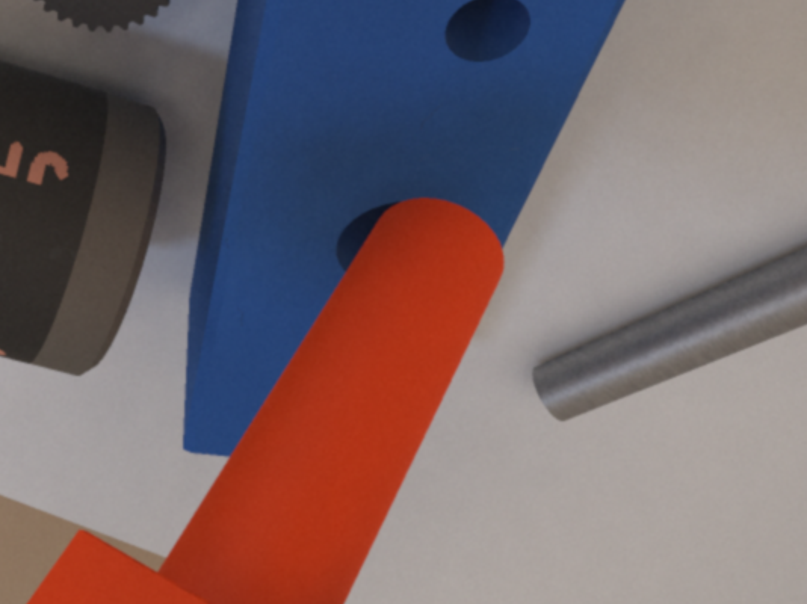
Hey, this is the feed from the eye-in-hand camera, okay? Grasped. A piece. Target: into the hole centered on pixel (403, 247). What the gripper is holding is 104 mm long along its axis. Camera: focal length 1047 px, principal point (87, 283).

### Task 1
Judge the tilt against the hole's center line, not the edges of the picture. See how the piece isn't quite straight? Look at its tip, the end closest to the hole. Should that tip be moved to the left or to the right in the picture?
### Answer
Left

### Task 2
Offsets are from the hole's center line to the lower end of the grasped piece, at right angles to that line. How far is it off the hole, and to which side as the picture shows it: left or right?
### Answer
4.8 mm to the right

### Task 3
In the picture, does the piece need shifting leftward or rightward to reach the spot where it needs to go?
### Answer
It needs shifting leftward.

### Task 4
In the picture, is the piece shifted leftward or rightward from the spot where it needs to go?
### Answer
It's shifted rightward.

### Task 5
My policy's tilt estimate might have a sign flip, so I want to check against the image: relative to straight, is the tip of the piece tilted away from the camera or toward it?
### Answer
The tip is tilted away from the camera.

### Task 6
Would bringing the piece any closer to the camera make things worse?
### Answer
Yes

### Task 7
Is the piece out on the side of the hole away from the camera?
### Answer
No

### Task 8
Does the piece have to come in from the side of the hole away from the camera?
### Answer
No
